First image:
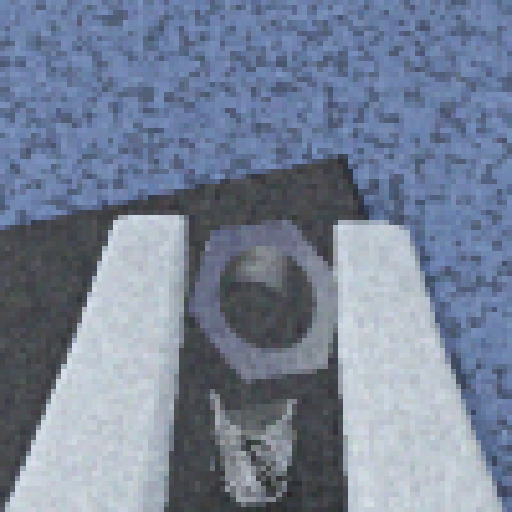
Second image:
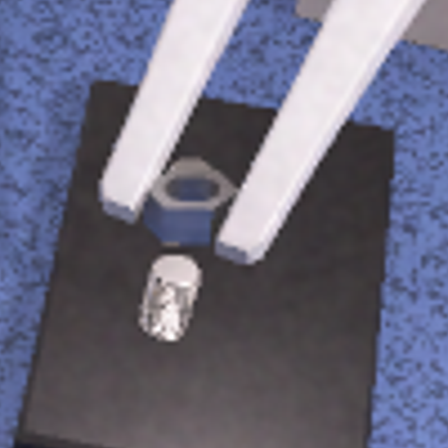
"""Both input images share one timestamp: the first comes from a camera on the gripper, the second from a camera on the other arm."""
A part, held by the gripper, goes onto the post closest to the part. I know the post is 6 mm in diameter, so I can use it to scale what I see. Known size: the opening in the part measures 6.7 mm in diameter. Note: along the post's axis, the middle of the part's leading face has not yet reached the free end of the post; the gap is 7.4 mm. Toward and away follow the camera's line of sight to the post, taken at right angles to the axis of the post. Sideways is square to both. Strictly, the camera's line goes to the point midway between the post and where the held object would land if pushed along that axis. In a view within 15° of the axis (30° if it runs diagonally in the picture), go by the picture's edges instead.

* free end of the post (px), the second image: [176, 269]
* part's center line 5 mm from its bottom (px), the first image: [267, 298]
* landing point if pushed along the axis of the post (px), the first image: [250, 391]
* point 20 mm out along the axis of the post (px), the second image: [208, 146]
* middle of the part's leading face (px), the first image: [250, 329]
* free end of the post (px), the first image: [253, 391]
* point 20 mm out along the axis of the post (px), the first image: [255, 214]
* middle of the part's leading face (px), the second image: [189, 225]
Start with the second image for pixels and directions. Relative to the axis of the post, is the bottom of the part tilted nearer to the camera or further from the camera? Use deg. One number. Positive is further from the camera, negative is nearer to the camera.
-11
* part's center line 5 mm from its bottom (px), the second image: [191, 189]
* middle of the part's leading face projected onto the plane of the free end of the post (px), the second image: [178, 270]
